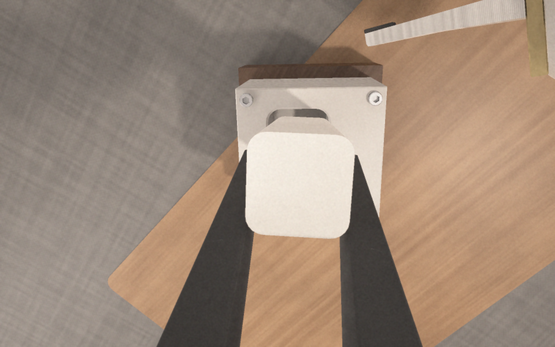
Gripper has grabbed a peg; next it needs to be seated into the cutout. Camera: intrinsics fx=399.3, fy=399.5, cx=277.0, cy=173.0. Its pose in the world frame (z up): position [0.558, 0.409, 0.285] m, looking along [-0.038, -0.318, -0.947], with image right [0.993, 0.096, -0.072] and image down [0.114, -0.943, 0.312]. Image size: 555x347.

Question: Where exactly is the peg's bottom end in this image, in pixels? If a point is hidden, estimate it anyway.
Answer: (301, 145)
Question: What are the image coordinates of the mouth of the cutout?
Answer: (298, 139)
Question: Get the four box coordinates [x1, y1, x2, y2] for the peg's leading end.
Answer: [272, 115, 331, 174]
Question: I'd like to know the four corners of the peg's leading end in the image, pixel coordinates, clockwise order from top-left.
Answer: (274, 115), (331, 118), (328, 174), (272, 171)
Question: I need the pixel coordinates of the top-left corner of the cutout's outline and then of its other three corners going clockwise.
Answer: (267, 109), (329, 108), (328, 168), (269, 168)
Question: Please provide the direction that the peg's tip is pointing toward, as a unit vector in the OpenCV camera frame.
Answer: [0.07, -0.18, 0.98]
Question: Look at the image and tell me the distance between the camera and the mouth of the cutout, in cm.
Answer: 20.4 cm
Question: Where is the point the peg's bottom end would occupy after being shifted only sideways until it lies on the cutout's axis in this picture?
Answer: (297, 145)
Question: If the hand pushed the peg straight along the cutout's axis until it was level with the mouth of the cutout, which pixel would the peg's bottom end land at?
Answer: (301, 138)
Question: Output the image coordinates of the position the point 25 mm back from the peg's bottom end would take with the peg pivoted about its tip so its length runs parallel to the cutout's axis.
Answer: (300, 160)
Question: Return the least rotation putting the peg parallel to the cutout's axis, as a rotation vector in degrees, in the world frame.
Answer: [8, 0, 0]
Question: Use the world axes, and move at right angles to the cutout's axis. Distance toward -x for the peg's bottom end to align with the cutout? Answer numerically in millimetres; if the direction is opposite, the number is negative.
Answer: +2
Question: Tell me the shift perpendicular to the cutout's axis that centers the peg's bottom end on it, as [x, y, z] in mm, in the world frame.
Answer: [-1.8, -0.4, 0.0]
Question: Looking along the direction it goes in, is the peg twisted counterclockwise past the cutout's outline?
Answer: No.
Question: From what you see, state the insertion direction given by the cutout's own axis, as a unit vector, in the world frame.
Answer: [0.00, 0.00, -1.00]
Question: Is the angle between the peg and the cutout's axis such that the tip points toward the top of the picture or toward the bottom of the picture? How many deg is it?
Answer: 7.7 deg down
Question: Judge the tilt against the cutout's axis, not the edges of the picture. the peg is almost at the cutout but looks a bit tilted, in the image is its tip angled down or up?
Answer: its tip is angled down.
